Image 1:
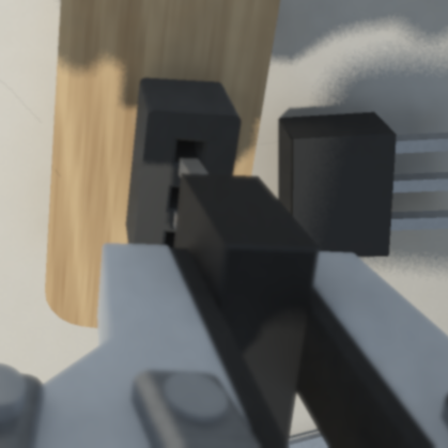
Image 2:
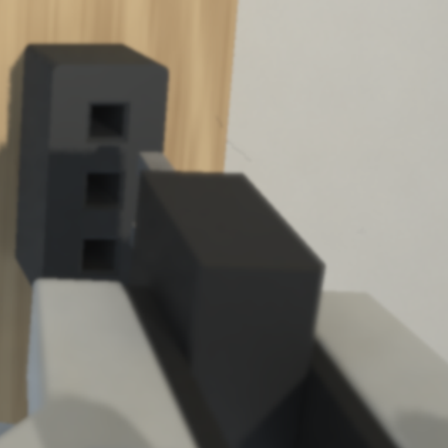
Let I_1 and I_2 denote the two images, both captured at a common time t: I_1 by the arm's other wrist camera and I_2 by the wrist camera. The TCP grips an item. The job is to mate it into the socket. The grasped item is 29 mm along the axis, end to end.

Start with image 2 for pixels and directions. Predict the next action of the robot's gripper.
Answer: Swing the item's tail end 6 degrees right and 5 degrees up in the image, pivoting on its tip. Shift the item 1.4 mm left and 1.8 mm up in the image. Then guide it straight in.

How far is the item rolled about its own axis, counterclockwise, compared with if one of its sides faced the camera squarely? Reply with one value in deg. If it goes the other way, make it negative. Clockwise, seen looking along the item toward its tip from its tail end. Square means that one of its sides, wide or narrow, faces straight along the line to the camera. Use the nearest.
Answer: -31

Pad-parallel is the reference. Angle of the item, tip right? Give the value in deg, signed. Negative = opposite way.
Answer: 0
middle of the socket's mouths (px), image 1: (183, 200)
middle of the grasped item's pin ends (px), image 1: (182, 219)
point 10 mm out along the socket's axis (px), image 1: (194, 238)
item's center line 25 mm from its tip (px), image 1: (243, 332)
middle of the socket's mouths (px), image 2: (104, 190)
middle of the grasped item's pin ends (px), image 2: (142, 233)
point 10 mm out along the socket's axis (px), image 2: (135, 223)
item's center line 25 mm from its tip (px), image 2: (224, 380)
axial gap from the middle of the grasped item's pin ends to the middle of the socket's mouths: 8.3 mm
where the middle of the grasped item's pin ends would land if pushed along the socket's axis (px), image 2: (115, 205)
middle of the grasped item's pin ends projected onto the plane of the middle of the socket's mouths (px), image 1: (174, 188)

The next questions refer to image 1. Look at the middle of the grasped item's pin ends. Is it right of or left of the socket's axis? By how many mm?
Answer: left, 0.8 mm

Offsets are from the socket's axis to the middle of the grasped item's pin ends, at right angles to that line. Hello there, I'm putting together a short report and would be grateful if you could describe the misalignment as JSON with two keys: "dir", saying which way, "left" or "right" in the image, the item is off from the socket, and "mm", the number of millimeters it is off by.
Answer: {"dir": "left", "mm": 0.8}
